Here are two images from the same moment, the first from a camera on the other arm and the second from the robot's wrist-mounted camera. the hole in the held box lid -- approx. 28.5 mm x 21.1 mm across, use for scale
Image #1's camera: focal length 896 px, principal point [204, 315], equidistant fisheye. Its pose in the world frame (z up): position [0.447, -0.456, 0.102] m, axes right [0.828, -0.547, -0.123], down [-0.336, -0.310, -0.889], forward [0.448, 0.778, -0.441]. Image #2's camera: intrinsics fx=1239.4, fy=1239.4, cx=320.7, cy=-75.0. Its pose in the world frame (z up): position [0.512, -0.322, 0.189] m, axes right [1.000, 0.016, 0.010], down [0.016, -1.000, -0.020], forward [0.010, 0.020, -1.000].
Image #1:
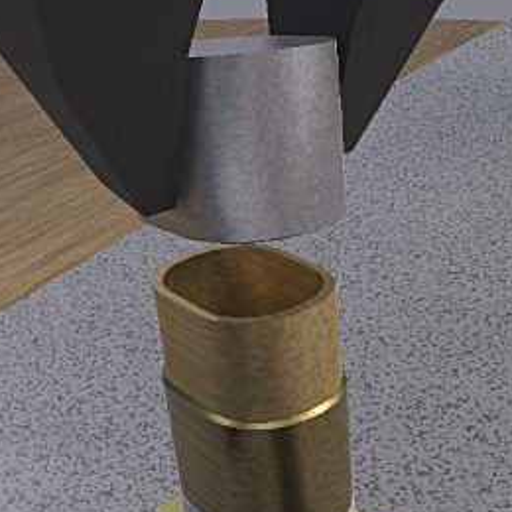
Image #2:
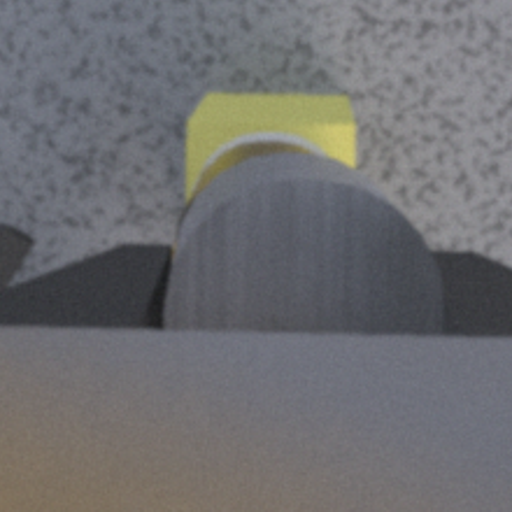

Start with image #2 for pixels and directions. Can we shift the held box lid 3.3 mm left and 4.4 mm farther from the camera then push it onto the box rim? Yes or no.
No. Swing the held box lid's back end 4° left and 4° farther from the camera, pivoting on its leading end. Then make that move, and push it straight on.
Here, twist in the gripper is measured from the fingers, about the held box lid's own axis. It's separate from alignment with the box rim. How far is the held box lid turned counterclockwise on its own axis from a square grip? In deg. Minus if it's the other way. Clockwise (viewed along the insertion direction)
0
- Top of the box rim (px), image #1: [241, 279]
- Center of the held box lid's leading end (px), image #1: [239, 212]
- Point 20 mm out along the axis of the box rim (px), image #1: [224, 136]
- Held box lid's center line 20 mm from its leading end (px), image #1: [225, 67]
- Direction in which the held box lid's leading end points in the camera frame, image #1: [0.10, 0.93, 0.36]
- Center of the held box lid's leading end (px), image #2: [289, 306]
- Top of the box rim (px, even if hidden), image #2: [257, 323]
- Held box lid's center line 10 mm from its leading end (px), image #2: [295, 329]
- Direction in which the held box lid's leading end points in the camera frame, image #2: [-0.08, 0.08, 0.99]
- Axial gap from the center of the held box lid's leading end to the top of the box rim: 7.7 mm
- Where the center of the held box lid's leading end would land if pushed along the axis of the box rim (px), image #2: [290, 286]
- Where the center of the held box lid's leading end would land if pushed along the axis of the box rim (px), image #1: [244, 262]
